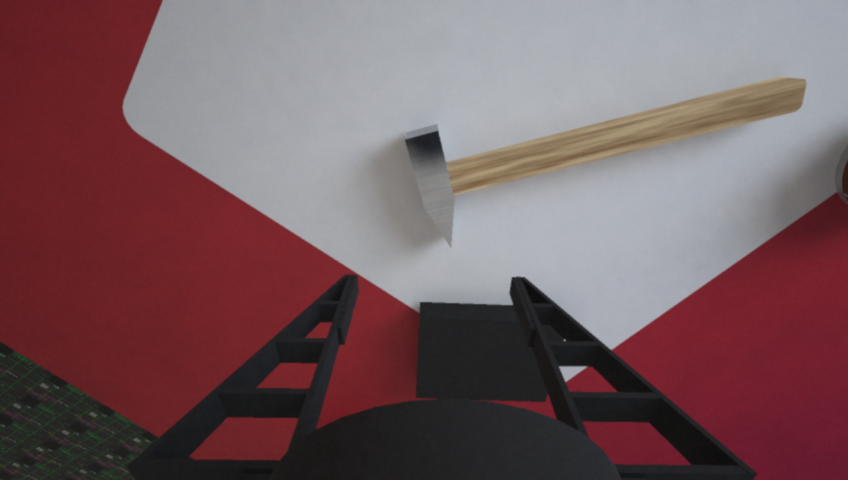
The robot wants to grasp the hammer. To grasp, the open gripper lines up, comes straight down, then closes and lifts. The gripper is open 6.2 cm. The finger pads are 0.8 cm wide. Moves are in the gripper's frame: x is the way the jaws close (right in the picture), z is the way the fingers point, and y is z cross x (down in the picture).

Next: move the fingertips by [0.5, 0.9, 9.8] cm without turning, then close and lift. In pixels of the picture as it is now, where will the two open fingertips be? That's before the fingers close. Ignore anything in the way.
[391, 209] and [485, 210]

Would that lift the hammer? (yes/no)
no
